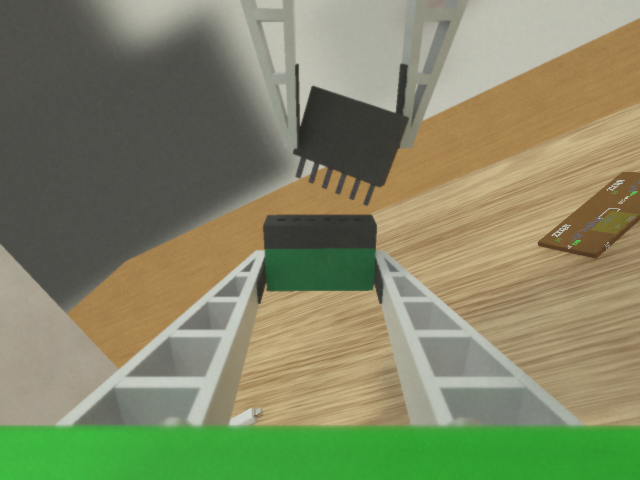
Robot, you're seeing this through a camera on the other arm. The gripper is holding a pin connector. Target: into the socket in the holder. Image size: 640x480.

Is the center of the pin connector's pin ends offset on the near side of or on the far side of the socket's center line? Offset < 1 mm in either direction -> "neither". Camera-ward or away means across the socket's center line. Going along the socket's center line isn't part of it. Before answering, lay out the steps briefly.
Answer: Leading end at (330, 190), socket at (319, 219)
Gap along the axis ≈ 8.5 mm
Pushed straight in, it lands at (330, 215)
Its miss has a component of 4.0 px to the far side
Scale that way ≈ 0.89 px/mm
Offset = 4.0 / 0.89 = 4.5 mm
Final answer: Far side

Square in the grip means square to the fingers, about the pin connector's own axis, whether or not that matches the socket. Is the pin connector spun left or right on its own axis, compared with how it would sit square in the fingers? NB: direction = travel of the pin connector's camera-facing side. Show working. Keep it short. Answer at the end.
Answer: Across its leading end, its midline runs from (296, 176) to (367, 205)
Square in the fingers, that would run from (292, 179) to (368, 202)
So it's rolled about 23° left
Final answer: Left

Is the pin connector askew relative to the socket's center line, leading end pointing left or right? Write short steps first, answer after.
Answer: Leading end at (330, 190)
20 mm back along its center line: (350, 131)
If it were straight, that would be at (331, 128)
The difference has a component of 18.9 px right
At about 3.16 px/mm, that's 18.9 / 3.16 = 6.0 mm
Its back end leans asin(6.0 / 20) = 17° that way, so its leading end points left
Final answer: Left

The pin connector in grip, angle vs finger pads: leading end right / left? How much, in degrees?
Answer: 17° left

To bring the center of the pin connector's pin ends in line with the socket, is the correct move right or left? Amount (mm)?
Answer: 3.6 mm left

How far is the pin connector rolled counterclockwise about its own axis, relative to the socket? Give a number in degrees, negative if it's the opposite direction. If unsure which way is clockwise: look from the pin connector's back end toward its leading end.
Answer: -23

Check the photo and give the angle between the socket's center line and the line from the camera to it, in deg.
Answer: 72

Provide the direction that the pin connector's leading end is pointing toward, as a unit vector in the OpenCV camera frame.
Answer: [-0.30, 0.89, 0.34]

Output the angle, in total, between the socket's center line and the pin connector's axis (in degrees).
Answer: 17
